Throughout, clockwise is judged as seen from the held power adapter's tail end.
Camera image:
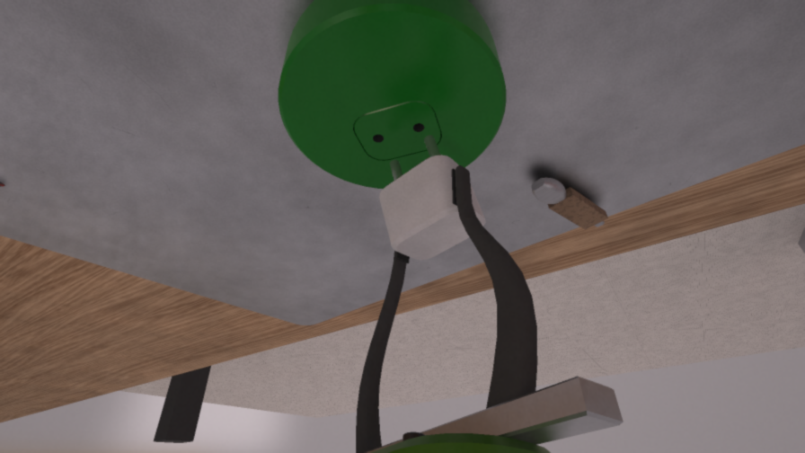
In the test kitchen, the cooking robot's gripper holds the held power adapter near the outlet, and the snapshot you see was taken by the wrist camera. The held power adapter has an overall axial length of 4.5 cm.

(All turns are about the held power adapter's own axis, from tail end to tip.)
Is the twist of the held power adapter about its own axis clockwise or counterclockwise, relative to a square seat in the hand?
clockwise
